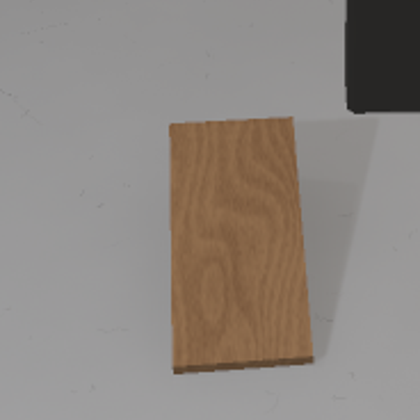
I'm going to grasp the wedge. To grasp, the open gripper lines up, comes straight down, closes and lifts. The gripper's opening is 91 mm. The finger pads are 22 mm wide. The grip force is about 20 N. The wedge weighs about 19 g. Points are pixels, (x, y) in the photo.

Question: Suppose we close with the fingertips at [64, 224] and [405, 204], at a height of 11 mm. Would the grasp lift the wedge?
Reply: Yes.
